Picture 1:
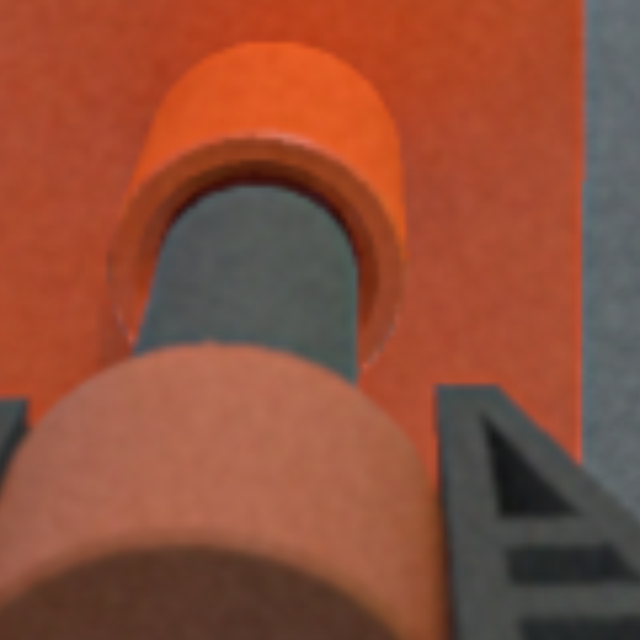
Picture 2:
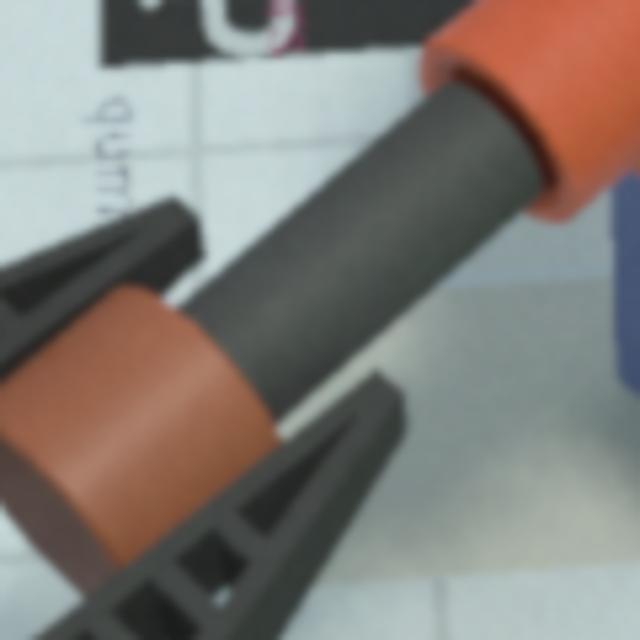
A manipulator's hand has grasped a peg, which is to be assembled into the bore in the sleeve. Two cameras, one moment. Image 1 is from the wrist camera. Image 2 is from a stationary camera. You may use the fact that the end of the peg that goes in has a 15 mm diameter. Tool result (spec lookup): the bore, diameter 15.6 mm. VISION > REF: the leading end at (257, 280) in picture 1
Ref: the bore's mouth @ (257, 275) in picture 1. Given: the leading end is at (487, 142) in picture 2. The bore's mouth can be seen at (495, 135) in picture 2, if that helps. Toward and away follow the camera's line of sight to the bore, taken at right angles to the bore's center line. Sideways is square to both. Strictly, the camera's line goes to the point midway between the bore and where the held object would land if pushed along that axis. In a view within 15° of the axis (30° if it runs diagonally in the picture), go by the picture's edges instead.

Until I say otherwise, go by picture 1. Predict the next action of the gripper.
It's lined up and straight, so push it straight in.
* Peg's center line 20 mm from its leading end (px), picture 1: (240, 399)
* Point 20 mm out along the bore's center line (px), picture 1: (240, 390)
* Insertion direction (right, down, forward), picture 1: [-0.01, -0.30, 0.95]
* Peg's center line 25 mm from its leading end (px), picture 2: (304, 300)
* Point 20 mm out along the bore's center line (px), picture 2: (348, 259)
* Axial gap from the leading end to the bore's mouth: 1 mm
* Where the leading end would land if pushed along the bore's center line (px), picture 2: (495, 136)
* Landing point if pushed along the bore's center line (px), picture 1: (257, 275)

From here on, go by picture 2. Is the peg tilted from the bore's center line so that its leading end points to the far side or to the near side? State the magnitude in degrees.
0 degrees

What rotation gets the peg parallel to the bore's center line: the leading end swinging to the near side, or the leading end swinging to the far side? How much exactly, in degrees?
0 degrees
